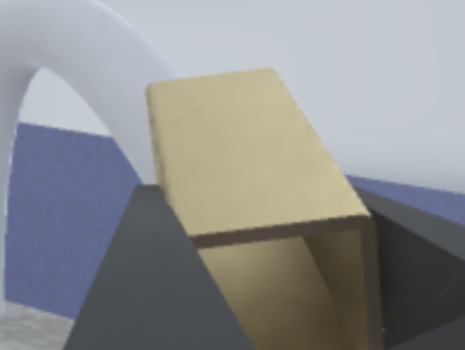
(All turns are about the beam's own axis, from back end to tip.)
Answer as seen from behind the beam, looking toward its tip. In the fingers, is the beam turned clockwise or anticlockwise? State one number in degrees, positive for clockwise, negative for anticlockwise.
-8.0
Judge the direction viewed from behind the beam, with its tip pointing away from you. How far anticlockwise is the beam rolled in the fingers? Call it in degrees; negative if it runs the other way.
8.0
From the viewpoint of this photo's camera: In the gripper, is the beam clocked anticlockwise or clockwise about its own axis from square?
Anticlockwise
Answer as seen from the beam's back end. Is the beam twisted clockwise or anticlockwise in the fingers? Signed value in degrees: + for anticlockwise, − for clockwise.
8.0
